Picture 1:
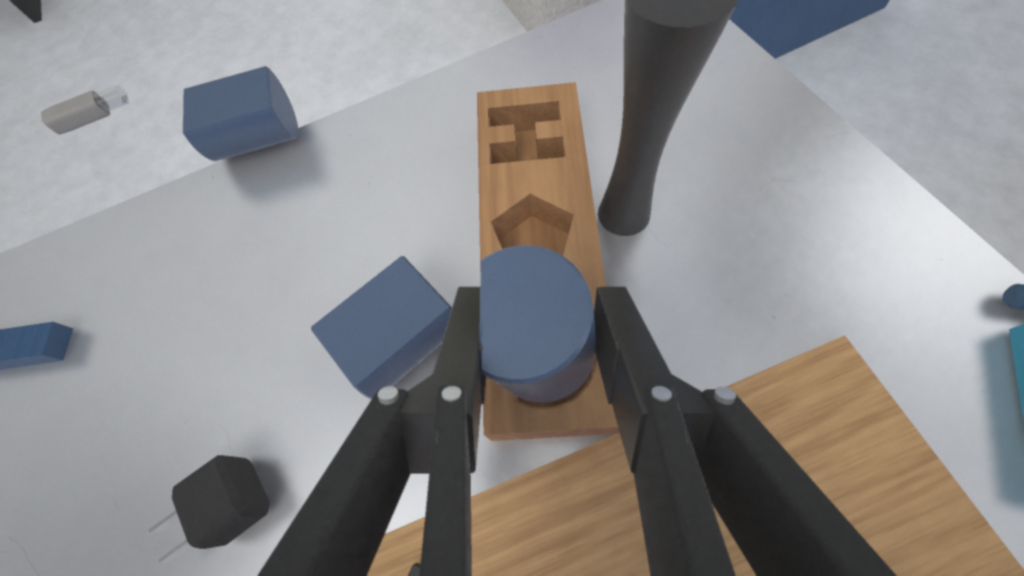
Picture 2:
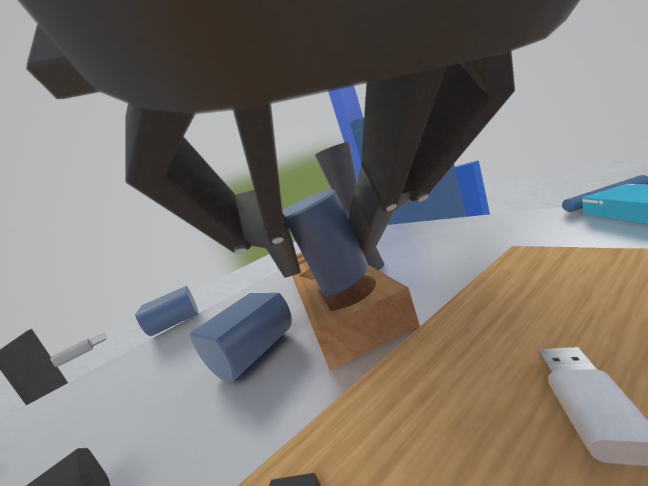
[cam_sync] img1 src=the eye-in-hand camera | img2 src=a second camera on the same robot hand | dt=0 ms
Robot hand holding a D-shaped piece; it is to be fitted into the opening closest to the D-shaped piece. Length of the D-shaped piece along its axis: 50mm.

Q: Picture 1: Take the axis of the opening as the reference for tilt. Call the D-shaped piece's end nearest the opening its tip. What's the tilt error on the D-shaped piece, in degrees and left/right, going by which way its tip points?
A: 7° right
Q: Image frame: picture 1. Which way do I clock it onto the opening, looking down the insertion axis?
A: Counterclockwise
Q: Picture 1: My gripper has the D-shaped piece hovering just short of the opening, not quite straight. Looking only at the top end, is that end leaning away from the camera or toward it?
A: Toward the camera.
